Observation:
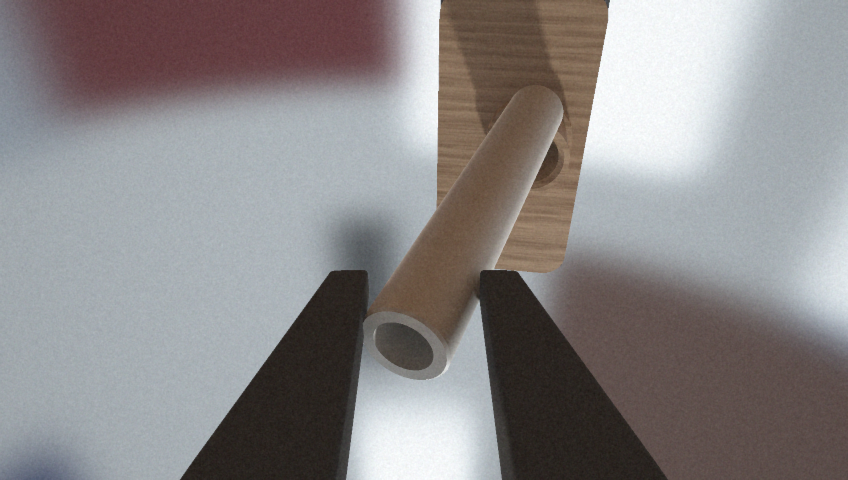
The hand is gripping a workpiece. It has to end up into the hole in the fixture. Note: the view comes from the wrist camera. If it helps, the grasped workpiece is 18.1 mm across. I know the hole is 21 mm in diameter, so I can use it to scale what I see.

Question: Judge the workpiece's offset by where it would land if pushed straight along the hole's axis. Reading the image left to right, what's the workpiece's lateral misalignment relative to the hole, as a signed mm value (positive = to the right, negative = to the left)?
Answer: +2.6 mm
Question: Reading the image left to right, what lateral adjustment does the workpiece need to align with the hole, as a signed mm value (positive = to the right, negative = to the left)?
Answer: -2.6 mm
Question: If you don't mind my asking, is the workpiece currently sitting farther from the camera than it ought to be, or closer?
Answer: closer
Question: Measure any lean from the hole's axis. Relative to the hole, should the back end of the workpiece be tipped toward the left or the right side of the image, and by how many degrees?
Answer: Toward the right side, 13 degrees
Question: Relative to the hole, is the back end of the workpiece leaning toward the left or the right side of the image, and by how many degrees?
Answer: Toward the left side, 13 degrees
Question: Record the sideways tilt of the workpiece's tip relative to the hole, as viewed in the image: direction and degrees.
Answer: Right, 13°
